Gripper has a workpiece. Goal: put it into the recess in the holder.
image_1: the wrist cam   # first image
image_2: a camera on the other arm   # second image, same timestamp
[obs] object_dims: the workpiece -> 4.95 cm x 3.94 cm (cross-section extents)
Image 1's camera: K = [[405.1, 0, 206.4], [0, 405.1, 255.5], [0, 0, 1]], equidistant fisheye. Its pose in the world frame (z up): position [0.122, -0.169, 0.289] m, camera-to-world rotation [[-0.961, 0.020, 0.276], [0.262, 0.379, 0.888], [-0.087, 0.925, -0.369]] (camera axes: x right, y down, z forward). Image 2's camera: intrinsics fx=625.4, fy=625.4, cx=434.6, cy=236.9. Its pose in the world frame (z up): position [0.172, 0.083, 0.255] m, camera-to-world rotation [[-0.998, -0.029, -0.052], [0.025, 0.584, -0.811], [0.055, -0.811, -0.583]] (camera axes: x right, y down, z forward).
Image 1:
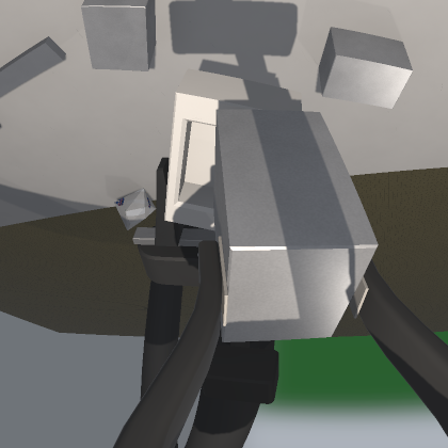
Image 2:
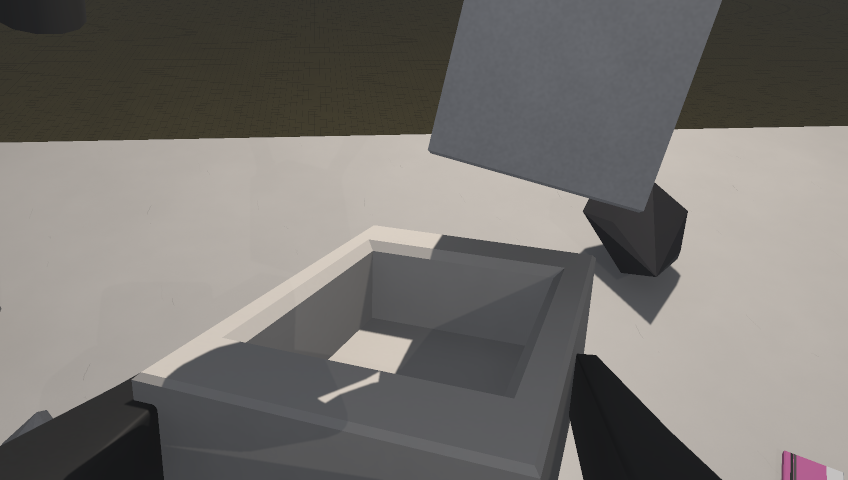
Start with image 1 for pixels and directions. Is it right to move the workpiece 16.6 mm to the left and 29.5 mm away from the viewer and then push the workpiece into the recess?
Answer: No. Tilt the workpiece's back end 11° to the left, pivoting on its leading end. Turn it 7° clockwise, as seen from its back end. Then make that move, and slide it straight in.
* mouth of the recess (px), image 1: (222, 175)
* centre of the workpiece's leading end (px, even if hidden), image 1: (262, 161)
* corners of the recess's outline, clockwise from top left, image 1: (186, 122), (277, 142), (253, 220), (177, 203)
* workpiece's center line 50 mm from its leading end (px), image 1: (282, 255)
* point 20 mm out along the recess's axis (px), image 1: (217, 201)
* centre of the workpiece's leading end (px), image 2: (538, 159)
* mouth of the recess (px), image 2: (421, 297)
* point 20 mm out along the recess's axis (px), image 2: (425, 193)
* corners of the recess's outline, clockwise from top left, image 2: (240, 334), (373, 242), (554, 269), (503, 388)
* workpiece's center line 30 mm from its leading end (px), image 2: (581, 15)
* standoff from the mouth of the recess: 22.7 mm
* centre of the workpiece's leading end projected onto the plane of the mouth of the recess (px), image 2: (528, 259)
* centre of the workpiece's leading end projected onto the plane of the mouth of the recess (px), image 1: (265, 132)
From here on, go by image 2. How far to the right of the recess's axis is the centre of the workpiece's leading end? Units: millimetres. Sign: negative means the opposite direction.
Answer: +21.3
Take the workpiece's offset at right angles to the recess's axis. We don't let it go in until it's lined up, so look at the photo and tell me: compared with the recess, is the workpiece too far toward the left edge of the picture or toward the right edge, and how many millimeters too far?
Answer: Toward the right edge, 21.3 mm
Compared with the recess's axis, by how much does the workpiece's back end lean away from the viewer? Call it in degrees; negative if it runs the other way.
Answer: -1
